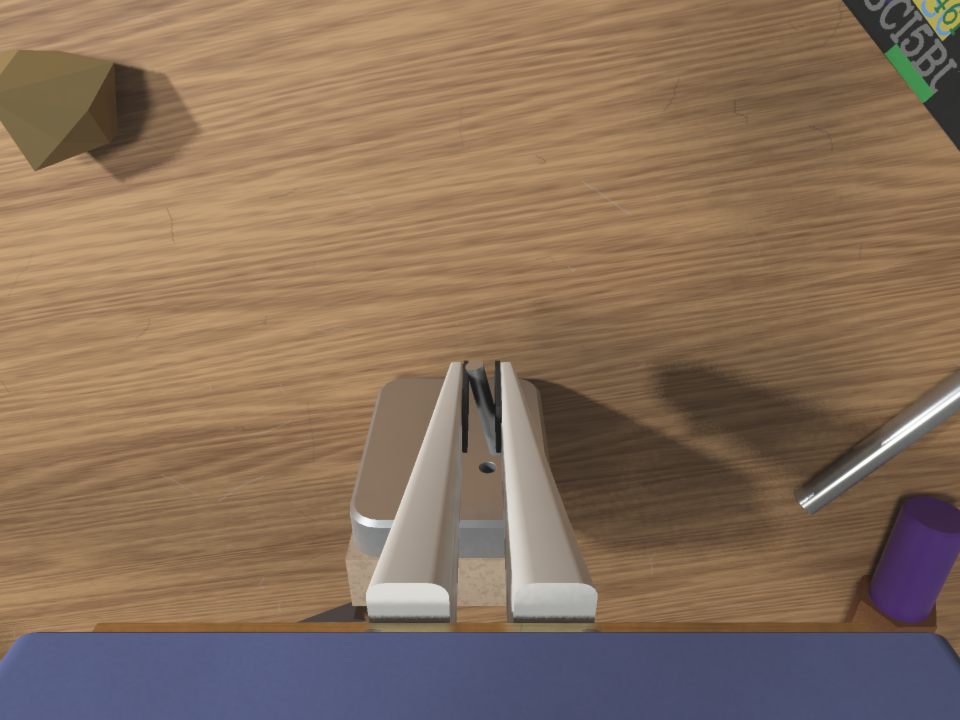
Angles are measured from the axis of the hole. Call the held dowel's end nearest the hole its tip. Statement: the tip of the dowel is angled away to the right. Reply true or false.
true
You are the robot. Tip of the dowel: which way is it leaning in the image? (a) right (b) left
a
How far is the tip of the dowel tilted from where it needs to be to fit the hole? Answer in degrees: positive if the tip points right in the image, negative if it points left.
+13°
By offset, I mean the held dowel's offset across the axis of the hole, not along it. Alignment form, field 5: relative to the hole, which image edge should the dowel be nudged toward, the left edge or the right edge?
Left edge
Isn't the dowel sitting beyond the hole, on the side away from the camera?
No
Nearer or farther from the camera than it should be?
nearer
